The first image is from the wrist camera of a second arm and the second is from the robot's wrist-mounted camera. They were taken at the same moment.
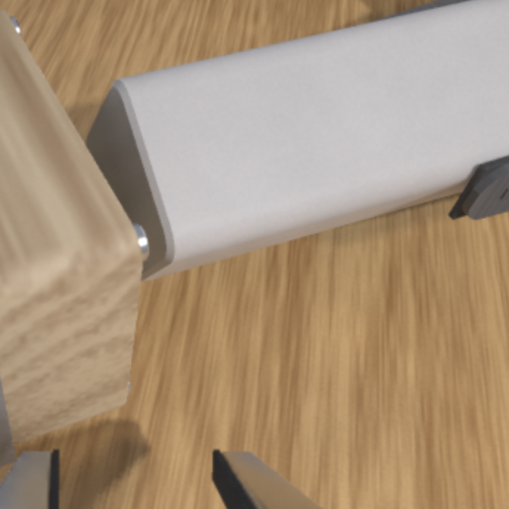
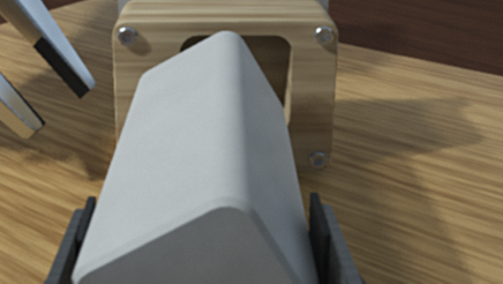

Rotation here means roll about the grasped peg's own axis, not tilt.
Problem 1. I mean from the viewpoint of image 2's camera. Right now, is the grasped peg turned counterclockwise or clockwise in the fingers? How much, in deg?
counterclockwise, 30°
